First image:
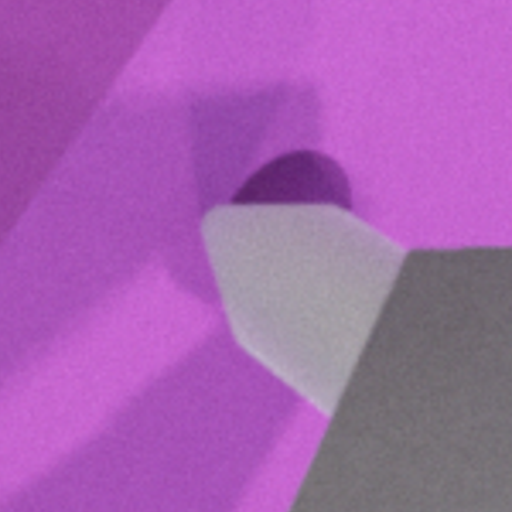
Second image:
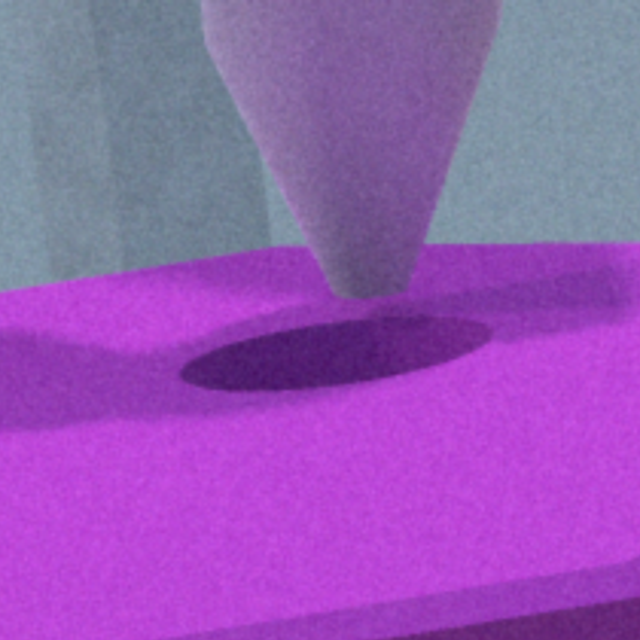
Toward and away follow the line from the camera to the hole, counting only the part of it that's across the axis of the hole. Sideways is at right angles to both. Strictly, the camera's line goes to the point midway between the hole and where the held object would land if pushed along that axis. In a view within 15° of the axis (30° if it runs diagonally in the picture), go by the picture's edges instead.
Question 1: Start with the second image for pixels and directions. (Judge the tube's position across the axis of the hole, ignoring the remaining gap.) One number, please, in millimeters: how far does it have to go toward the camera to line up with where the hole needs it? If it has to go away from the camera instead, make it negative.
+8 mm

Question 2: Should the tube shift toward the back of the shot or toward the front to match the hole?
Toward the front

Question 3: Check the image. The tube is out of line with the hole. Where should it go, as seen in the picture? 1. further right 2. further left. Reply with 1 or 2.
2

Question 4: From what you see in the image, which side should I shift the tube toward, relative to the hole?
The left

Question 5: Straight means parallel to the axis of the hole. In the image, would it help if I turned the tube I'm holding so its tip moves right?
Yes
